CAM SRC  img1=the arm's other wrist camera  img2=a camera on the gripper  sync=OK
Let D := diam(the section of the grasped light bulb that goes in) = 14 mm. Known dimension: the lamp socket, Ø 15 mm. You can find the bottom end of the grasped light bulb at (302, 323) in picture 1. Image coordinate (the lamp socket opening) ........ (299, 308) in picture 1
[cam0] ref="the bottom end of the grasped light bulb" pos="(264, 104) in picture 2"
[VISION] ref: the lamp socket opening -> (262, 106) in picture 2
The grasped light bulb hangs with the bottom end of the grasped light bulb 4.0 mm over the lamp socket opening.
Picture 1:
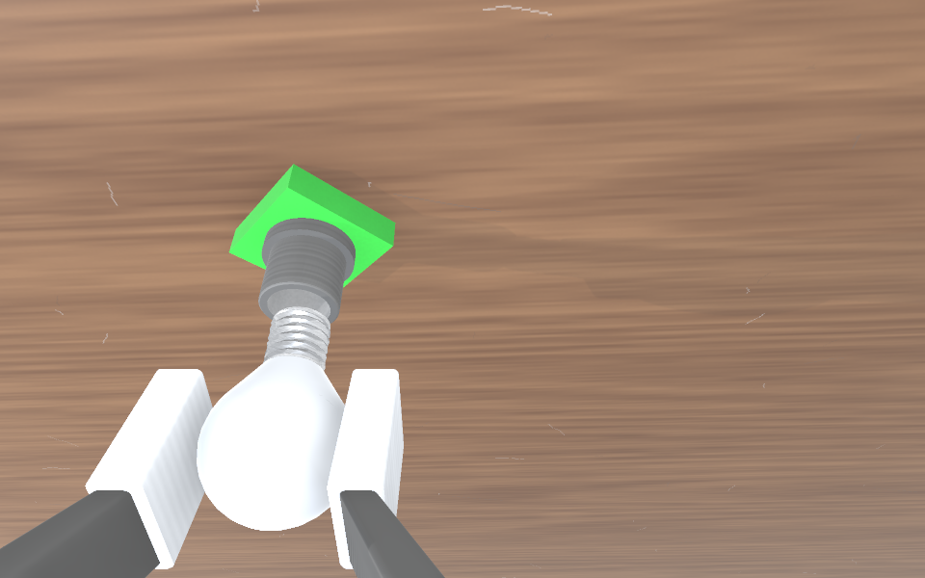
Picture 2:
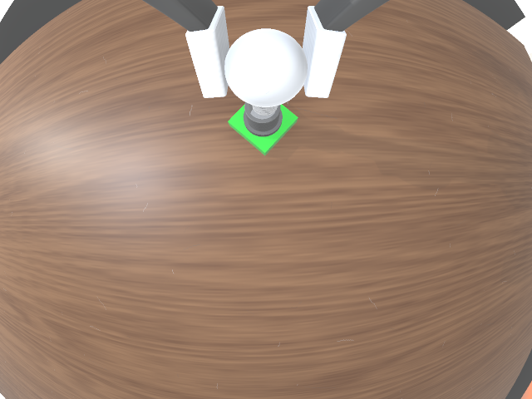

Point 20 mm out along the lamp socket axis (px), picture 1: (284, 380)
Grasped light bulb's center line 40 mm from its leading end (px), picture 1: (272, 485)
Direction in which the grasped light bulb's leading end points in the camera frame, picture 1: [-0.02, -0.77, 0.64]
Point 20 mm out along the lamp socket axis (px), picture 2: (261, 88)
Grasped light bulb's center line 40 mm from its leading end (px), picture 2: (266, 55)
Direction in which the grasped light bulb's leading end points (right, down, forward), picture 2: [-0.02, 0.04, 1.00]
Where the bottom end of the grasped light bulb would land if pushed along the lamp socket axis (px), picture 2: (264, 107)
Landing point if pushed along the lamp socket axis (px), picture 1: (304, 309)
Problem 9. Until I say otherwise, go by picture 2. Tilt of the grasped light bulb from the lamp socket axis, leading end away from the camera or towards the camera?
Towards
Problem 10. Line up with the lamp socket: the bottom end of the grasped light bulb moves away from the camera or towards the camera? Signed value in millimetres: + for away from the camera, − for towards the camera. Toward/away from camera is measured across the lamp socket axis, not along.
1
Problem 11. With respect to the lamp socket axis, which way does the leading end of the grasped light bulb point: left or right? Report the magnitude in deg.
Left, 1°
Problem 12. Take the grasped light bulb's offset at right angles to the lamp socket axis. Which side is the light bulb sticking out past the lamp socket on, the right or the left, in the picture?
right
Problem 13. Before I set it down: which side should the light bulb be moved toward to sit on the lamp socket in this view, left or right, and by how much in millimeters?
Left, 1 millimeter
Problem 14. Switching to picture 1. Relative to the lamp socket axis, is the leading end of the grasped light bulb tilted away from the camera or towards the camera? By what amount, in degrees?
Away, 2°
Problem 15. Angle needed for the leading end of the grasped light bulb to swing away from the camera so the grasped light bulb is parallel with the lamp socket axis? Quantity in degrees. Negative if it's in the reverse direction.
-2
